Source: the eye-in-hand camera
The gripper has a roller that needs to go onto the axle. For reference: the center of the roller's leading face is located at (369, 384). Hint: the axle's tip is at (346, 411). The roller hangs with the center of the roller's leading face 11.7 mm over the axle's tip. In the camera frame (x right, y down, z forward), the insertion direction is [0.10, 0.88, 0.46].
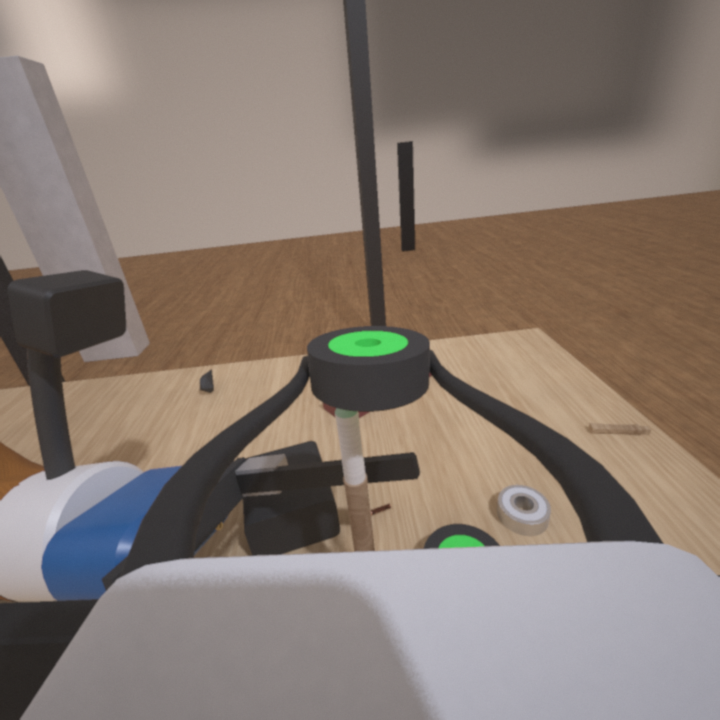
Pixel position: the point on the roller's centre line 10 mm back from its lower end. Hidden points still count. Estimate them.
(368, 361)
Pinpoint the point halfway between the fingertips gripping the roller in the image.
(367, 357)
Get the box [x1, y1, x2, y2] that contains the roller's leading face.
[311, 363, 428, 412]
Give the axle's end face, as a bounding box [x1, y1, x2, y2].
[334, 404, 357, 418]
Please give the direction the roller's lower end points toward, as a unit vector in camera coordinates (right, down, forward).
[0.05, 0.94, 0.33]
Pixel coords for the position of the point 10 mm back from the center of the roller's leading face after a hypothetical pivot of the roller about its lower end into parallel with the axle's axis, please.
(367, 363)
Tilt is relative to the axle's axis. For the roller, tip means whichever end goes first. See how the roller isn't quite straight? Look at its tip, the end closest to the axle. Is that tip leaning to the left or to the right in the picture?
Left
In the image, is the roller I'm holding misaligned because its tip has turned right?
No
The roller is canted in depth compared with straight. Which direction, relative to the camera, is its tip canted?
Toward the camera
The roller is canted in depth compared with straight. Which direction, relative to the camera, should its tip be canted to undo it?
Away from the camera
